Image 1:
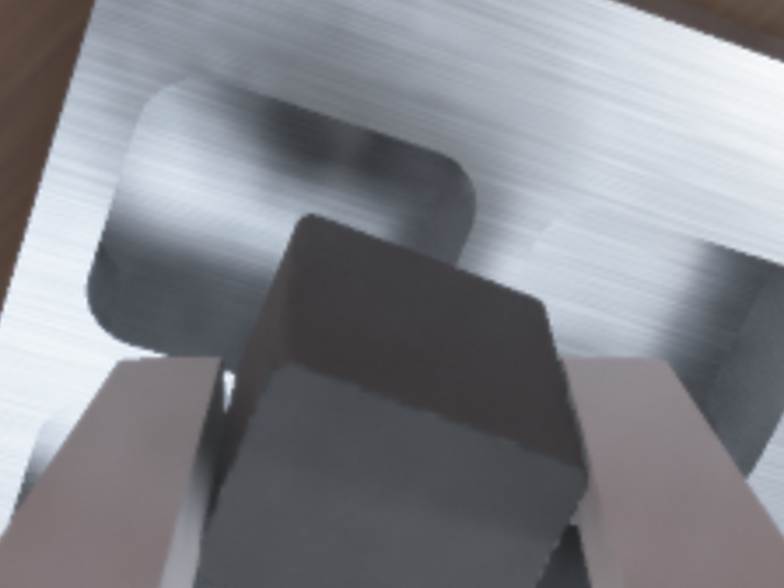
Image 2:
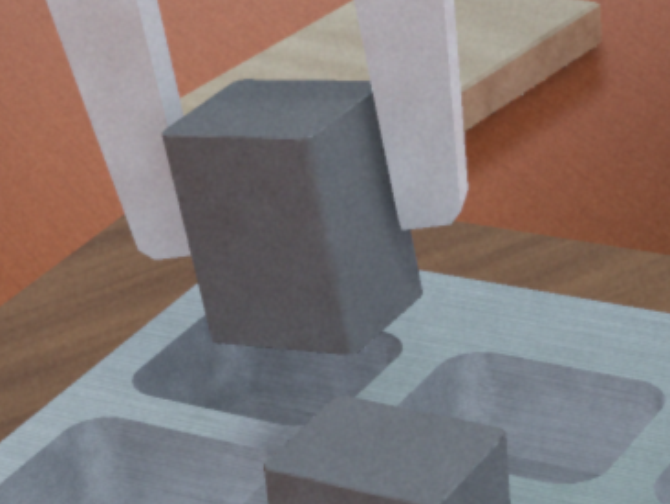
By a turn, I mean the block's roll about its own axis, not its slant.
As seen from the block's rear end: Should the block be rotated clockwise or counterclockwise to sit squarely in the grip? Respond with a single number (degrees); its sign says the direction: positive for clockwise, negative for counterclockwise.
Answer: -22

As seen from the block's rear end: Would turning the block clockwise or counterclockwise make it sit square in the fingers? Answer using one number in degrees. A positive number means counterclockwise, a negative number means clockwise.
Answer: +22

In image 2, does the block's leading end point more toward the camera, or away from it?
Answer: Away

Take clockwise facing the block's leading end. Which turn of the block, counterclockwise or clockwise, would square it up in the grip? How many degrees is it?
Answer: 22° clockwise

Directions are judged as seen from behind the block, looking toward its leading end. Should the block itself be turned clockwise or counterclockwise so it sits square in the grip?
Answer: Counterclockwise
